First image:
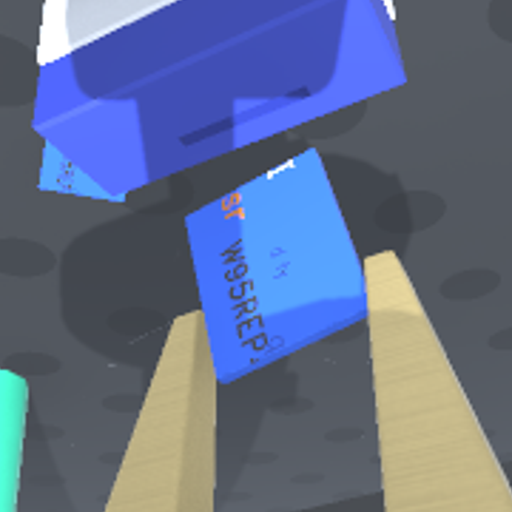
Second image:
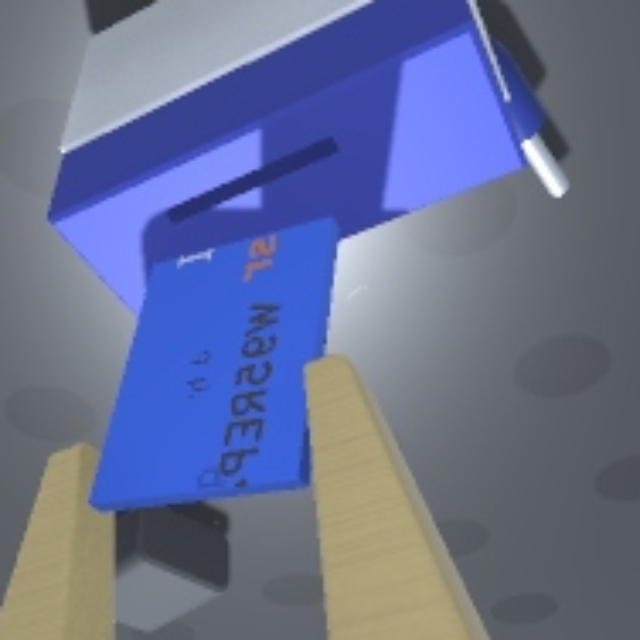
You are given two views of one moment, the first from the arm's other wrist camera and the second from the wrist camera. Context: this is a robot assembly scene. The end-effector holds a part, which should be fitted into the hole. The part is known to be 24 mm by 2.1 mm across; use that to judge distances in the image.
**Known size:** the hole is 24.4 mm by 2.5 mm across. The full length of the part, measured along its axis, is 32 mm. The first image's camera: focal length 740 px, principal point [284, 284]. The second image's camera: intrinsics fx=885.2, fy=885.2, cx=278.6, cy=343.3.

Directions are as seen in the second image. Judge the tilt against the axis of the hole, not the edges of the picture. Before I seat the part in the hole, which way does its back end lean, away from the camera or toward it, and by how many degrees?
Away from the camera, by 8.4 degrees.
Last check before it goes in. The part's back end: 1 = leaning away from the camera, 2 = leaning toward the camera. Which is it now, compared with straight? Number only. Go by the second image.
1
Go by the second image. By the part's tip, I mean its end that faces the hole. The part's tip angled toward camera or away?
toward
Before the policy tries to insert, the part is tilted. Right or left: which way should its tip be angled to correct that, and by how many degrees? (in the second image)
Left, 7.7 degrees
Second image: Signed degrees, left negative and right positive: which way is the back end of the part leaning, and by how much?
-7.7°
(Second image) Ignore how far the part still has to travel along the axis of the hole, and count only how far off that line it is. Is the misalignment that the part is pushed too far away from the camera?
No
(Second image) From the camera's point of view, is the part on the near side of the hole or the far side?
The near side.
